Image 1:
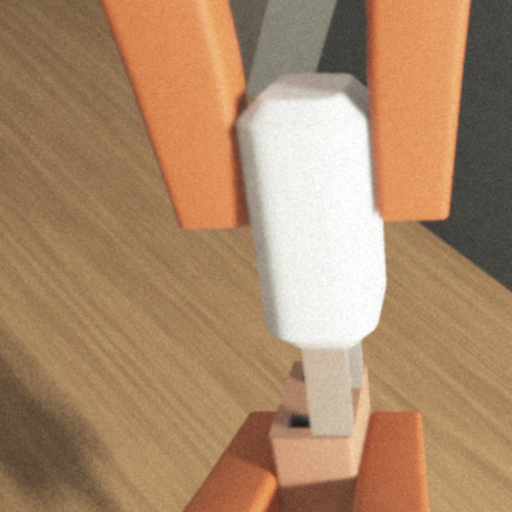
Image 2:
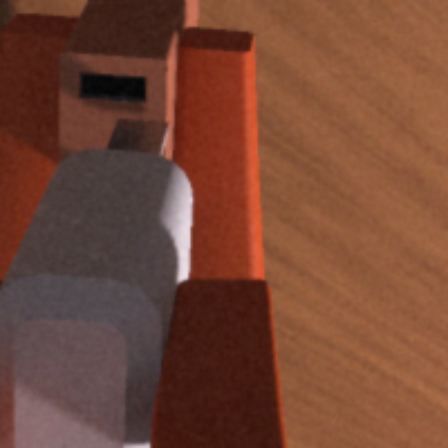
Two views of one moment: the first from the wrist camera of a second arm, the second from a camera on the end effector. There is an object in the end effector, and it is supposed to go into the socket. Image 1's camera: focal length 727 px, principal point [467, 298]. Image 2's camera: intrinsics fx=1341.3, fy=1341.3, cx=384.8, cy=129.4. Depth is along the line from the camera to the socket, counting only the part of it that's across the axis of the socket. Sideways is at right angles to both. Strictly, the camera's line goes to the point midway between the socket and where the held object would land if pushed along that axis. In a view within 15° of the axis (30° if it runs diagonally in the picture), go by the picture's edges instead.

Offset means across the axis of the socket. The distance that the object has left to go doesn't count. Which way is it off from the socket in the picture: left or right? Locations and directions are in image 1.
Right
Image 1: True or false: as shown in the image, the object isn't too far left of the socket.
True
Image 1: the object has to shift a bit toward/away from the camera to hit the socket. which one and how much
away, 5.3 mm
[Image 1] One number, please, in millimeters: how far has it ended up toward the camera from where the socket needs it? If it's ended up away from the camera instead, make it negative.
+5.3 mm
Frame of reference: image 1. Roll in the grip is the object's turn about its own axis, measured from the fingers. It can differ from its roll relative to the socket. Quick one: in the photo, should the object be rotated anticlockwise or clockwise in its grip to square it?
It should be rotated anticlockwise in its grip.
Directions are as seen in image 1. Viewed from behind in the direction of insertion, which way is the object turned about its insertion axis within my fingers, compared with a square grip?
Clockwise
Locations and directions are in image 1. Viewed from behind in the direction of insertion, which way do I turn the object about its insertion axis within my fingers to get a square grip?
Anticlockwise
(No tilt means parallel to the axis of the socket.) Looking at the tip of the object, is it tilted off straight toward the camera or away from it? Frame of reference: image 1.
Toward
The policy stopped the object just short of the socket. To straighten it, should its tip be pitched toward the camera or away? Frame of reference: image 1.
Its tip should be pitched away from the camera.
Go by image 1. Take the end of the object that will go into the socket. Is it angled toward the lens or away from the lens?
Toward the lens
